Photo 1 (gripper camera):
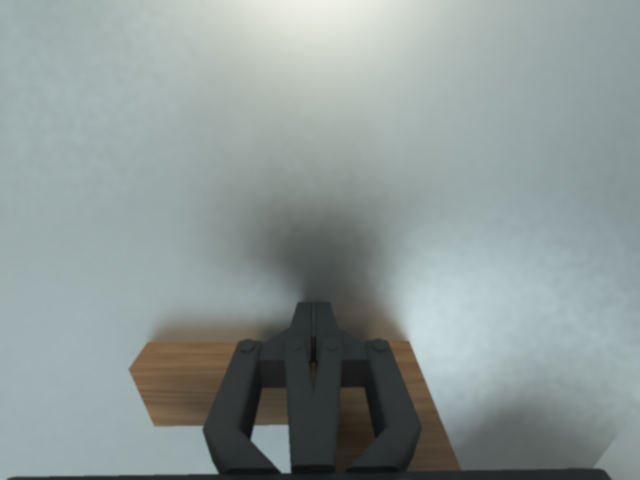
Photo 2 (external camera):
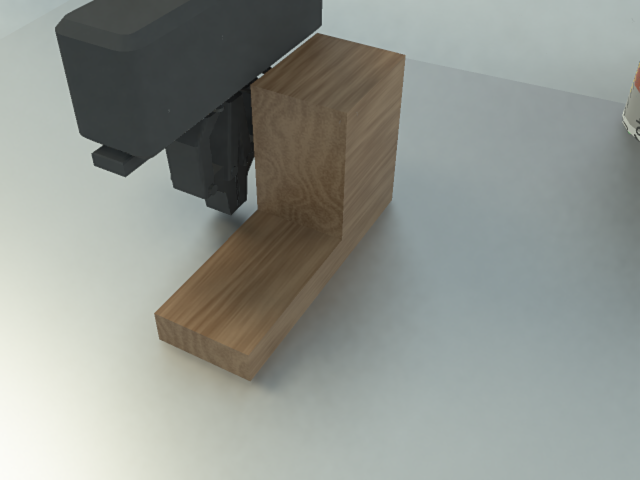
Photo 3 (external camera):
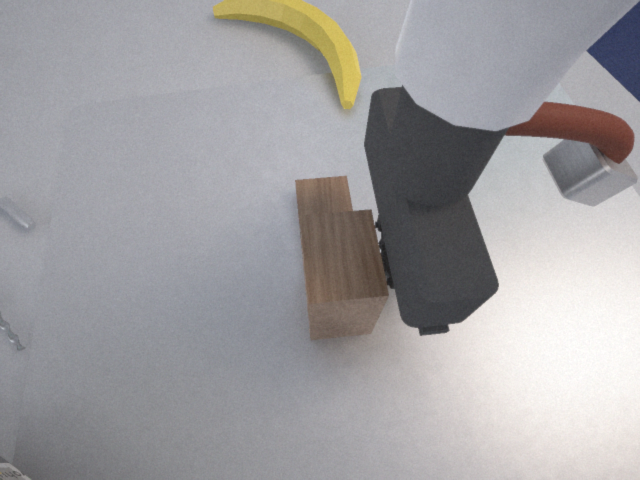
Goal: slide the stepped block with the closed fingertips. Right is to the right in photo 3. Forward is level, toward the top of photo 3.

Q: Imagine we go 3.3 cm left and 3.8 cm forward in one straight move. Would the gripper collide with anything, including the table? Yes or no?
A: Yes
